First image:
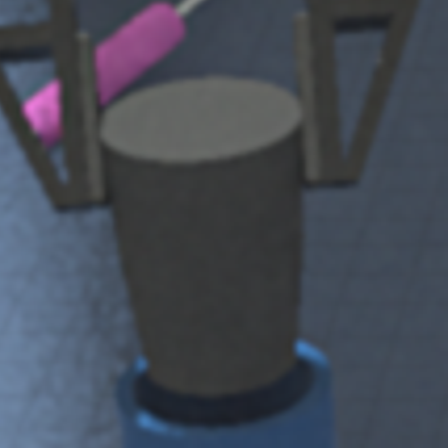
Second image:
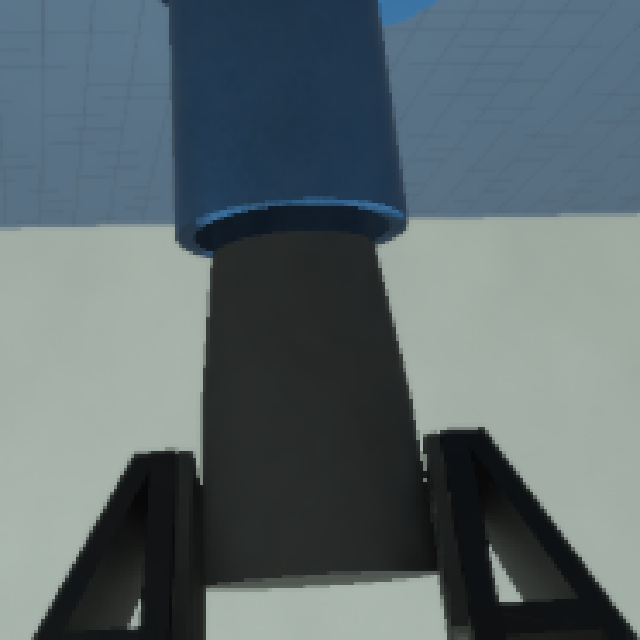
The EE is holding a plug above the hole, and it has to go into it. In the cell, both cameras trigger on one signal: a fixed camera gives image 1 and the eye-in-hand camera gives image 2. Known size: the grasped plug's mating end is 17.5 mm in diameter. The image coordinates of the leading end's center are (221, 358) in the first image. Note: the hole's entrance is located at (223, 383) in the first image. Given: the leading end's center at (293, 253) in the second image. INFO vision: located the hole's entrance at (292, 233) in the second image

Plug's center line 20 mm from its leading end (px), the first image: (203, 161)
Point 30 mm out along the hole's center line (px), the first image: (196, 82)
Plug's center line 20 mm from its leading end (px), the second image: (315, 517)
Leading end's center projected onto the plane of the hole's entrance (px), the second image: (291, 229)
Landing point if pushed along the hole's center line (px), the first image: (222, 377)
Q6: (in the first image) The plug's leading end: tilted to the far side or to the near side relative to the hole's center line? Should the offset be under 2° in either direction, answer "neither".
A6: neither
